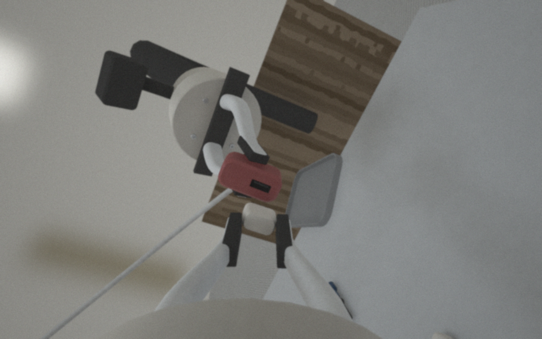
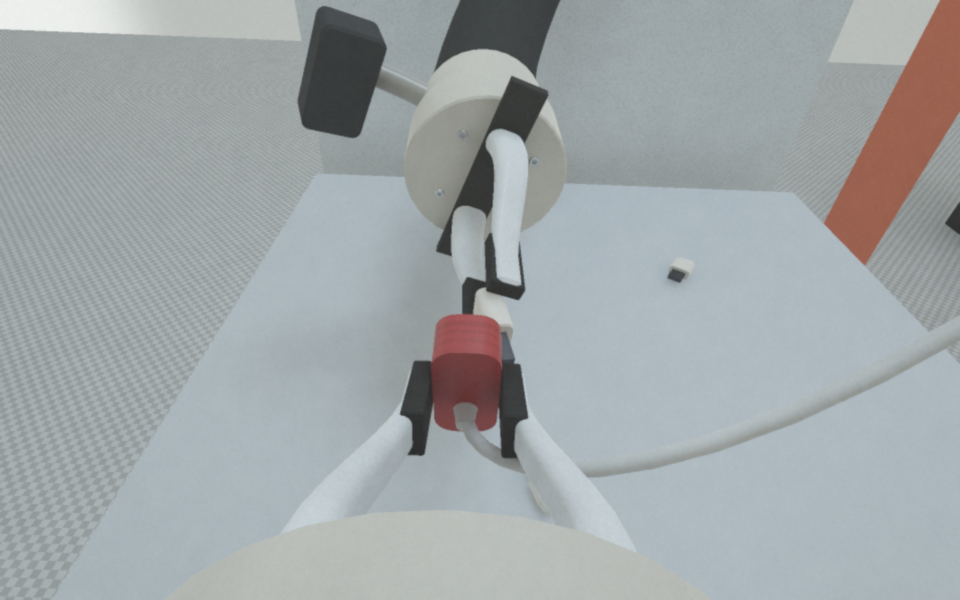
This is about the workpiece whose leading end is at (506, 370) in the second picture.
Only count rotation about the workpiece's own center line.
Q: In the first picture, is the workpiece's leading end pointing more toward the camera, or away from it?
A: Away
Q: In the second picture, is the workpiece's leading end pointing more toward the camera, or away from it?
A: Toward
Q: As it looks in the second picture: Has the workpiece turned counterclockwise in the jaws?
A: Yes
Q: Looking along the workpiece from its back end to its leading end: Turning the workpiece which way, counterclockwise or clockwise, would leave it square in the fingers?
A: Counterclockwise
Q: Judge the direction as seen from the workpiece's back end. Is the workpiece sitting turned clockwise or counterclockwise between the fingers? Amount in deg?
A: Clockwise, 17 degrees
